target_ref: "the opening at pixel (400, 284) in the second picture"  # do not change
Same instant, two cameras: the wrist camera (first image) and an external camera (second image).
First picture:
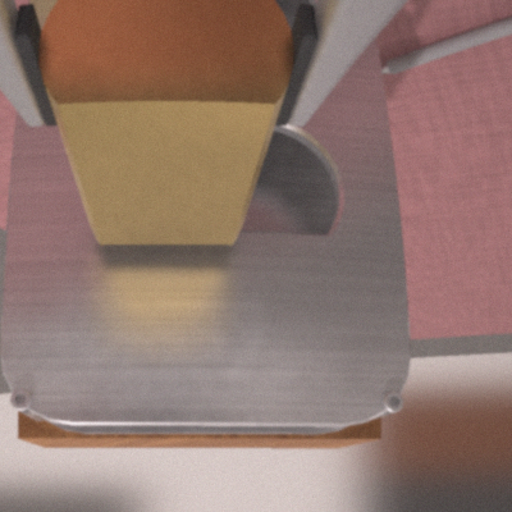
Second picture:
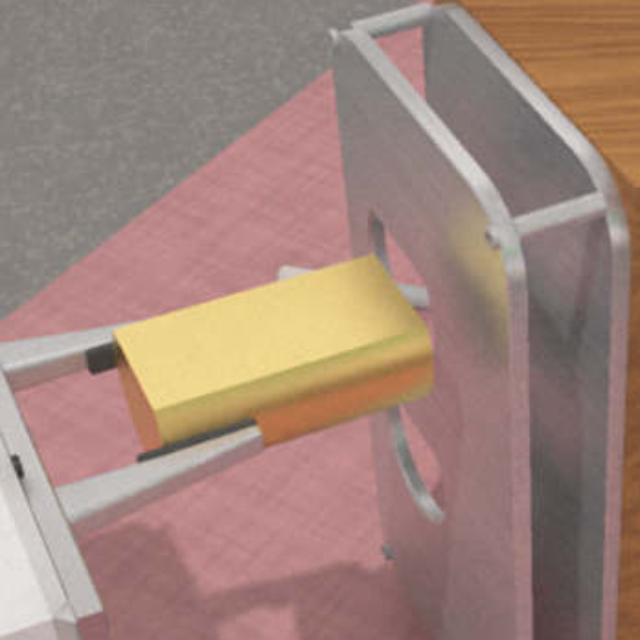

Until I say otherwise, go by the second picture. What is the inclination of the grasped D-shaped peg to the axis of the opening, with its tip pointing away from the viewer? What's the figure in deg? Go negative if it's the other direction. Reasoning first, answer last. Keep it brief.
If it were straight, the grasped D-shaped peg would be seen about 75° from end-on
It's seen about 73° from end-on
Its tail end leans 75 - 73 = 2° toward the viewer, so its tip points away from the viewer
Answer: 2

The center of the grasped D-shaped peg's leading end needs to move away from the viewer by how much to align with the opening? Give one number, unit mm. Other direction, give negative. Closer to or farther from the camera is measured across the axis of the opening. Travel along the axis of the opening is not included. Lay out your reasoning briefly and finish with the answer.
The second picture: tip at (400, 323), opening at (400, 284)
The first picture: tip at (166, 202), opening at (263, 186)
Let g be the gap along the axis, d the offset away from the second picture's camera, and s the offset downward in the second picture
s ≈ 8.8 mm
In the second picture it looks 2.5 mm out along the axis: 0.96 g + 0.27 d = 2.5
In the first picture it looks -10.3 mm out along the axis: 0.45 g + 0.78 d + 0.43 s = -10.3
Solving: g = 9.2 mm, d = -23.3 mm
Answer: 23.3

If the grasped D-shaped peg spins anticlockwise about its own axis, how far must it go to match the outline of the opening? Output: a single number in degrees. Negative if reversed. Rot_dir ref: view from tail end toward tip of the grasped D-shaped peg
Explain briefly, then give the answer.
Across its tip, its midline runs from (399, 275) to (402, 369)
Matched to the opening, that would run from (399, 275) to (402, 369)
So it's rolled about 0°
Answer: 0

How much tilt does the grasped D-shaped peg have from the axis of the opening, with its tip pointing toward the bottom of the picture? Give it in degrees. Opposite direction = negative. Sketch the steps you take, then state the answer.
Tip at (400, 323)
50 mm back along its center line: (191, 388)
If it were straight, that would be at (191, 392)
The difference has a component of 4.3 px toward the top of the picture
At about 4.6 px/mm, that's 4.3 / 4.6 = 0.9 mm
Its tail end leans asin(0.9 / 50) = 1° that way, so its tip points toward the bottom of the picture
Answer: 1
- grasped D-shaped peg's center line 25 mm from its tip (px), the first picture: (166, 153)
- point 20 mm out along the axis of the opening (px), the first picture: (277, 148)
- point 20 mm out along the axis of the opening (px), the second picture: (322, 309)
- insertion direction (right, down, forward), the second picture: [0.91, -0.32, 0.27]
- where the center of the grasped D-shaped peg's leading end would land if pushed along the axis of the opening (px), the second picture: (438, 311)
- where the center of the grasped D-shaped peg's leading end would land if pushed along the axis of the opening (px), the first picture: (165, 217)

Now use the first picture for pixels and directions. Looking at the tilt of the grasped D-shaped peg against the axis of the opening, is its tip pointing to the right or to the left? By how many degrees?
0°
